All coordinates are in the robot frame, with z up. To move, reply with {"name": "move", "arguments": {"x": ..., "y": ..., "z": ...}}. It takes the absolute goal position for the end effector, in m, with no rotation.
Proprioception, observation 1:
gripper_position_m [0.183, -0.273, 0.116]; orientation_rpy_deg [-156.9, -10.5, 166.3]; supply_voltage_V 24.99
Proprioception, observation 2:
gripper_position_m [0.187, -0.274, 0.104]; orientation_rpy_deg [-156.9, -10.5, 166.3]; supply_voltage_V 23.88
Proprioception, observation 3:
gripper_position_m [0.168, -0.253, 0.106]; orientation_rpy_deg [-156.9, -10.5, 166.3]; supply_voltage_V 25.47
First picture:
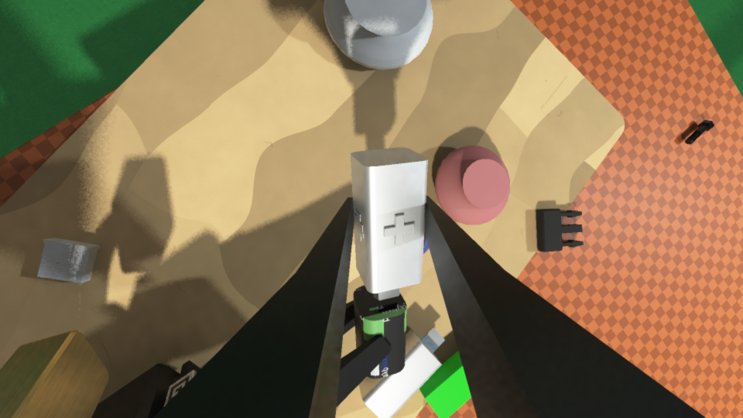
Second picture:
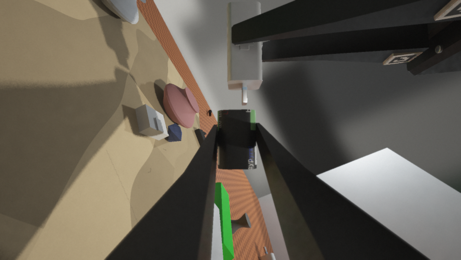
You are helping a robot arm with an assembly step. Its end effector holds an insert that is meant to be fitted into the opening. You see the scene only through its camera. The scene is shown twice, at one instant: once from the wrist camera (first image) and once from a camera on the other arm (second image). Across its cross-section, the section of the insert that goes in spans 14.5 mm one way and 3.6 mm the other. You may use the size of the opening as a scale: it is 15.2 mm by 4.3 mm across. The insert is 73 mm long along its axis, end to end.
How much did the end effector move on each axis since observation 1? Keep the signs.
[-0.015, 0.020, -0.010]
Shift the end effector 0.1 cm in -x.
{"name": "move", "arguments": {"x": 0.167, "y": -0.253, "z": 0.106}}
